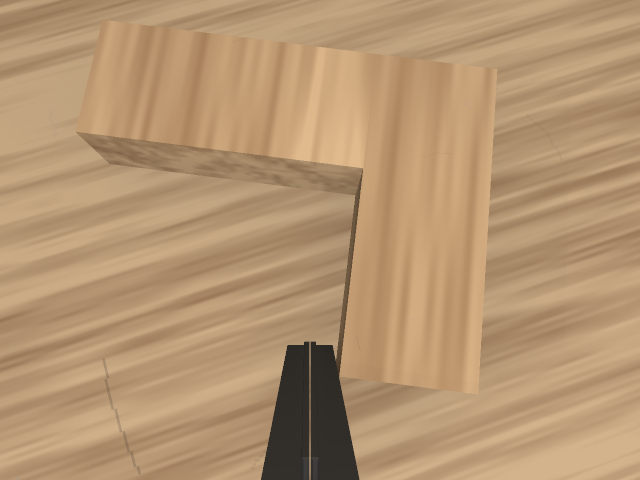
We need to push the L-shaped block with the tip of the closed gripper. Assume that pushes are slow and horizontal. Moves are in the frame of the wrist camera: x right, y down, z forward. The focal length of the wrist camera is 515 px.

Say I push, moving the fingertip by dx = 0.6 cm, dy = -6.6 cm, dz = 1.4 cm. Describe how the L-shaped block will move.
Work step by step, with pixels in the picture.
The push goes from (310, 362) to (333, 97).
In the picture, it goes mostly up.
The center of mass is at (328, 170).
The push's line passes through the center of mass.
Pushing up, through the center of mass, slides it with almost no turn.
Answer: It slides along with almost no turn.
